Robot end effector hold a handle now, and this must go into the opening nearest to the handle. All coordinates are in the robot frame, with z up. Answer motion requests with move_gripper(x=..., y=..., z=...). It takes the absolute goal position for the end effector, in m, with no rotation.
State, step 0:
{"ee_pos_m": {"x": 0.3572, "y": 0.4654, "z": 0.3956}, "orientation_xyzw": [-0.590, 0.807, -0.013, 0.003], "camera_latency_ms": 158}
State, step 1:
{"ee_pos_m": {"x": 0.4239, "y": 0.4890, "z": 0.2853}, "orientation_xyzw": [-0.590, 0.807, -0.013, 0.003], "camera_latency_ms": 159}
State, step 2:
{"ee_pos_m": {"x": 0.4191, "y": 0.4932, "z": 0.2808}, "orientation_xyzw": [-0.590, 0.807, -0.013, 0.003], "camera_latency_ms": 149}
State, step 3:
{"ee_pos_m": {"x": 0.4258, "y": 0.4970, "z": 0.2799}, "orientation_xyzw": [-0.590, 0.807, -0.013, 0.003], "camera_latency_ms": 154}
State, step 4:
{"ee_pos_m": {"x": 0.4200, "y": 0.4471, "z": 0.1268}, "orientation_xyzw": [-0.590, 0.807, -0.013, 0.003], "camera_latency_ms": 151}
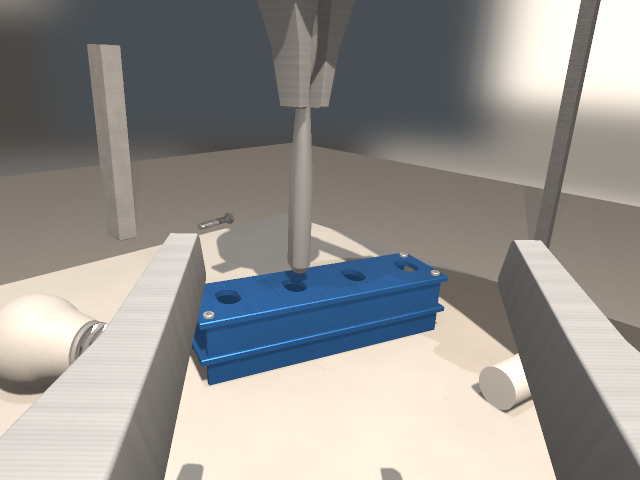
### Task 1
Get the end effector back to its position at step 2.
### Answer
move_gripper(x=0.4191, y=0.4932, z=0.2808)
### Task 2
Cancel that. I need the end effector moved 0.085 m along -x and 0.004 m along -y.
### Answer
move_gripper(x=0.3350, y=0.4431, z=0.1268)
